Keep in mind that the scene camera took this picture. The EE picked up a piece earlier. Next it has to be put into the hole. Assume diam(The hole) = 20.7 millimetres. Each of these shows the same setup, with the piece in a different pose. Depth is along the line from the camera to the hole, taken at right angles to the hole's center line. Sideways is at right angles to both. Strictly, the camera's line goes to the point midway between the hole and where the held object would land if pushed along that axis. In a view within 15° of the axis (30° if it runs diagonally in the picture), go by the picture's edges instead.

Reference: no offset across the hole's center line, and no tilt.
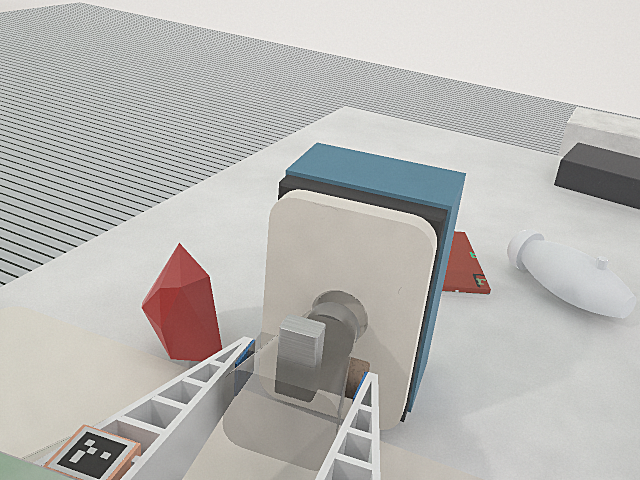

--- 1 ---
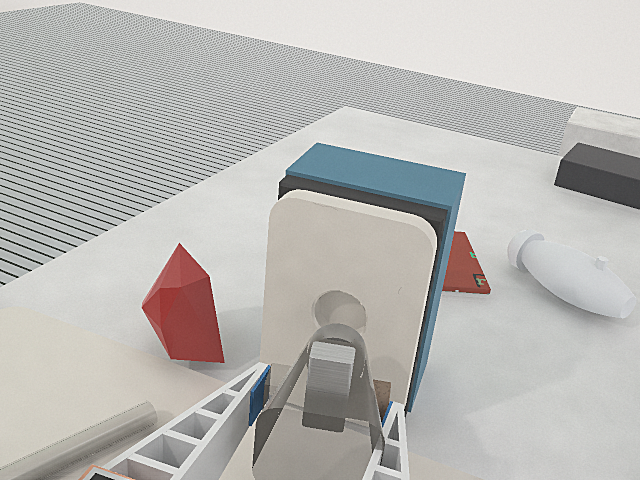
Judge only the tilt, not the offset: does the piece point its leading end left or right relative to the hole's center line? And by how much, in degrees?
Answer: 10° left

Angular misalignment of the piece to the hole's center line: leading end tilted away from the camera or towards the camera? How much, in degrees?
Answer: 6° away
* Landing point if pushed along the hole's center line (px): [351, 321]
